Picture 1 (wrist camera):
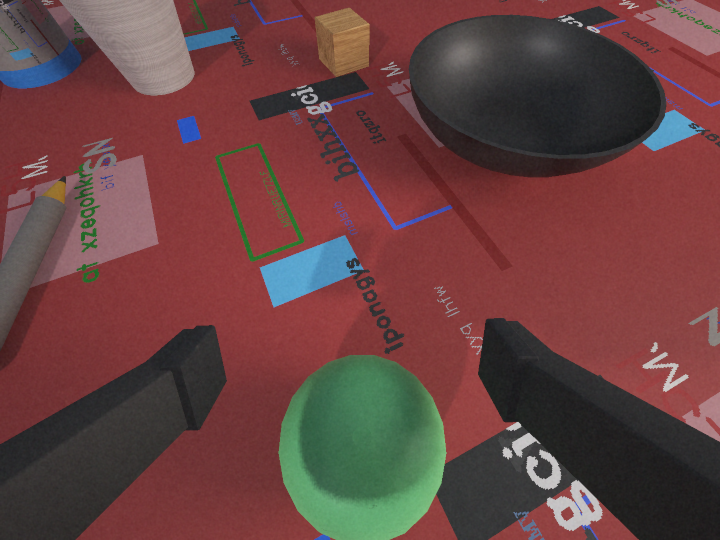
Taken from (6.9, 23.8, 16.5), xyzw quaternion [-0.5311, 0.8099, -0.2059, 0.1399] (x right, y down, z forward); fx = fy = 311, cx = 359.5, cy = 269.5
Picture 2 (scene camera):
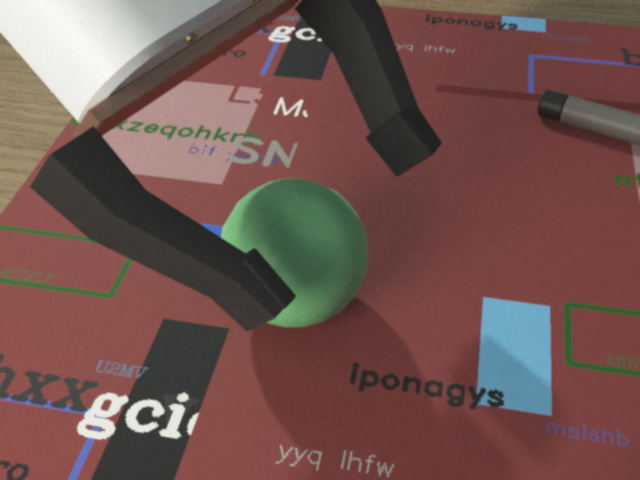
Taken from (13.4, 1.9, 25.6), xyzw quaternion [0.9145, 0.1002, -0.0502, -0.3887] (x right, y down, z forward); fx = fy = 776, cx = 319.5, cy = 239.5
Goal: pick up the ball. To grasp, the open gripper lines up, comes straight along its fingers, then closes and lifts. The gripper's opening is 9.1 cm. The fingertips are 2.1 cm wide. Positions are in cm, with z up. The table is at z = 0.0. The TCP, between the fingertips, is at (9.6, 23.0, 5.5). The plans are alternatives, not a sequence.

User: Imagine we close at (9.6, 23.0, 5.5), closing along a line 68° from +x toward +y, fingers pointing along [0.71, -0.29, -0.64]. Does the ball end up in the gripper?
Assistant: No.

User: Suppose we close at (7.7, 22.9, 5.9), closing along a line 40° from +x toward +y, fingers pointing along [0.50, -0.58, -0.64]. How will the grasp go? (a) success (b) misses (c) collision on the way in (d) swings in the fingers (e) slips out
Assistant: e

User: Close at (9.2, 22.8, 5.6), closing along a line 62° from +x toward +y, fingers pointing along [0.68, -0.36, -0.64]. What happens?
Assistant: It slips out of the fingers as they lift.

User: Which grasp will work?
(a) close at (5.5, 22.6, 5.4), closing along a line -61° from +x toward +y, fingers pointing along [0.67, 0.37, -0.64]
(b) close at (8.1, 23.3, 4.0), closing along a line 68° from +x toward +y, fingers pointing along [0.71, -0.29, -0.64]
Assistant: (b)

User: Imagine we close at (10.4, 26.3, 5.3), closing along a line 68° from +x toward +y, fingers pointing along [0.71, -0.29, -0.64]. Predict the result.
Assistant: A finger hits the ball on the way in.

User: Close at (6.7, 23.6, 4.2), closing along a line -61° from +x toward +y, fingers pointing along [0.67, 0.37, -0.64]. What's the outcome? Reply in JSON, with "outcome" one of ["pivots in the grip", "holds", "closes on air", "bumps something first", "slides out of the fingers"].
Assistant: {"outcome": "holds"}

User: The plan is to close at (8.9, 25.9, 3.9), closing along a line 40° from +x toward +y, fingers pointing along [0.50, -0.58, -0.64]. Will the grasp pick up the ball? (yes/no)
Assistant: no

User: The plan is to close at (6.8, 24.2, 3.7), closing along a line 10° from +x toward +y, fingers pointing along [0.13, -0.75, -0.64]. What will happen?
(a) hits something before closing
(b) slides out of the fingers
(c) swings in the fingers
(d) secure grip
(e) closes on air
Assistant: d

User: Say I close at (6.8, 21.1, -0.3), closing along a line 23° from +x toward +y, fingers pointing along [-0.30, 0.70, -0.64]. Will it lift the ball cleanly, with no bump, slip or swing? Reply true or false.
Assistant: false
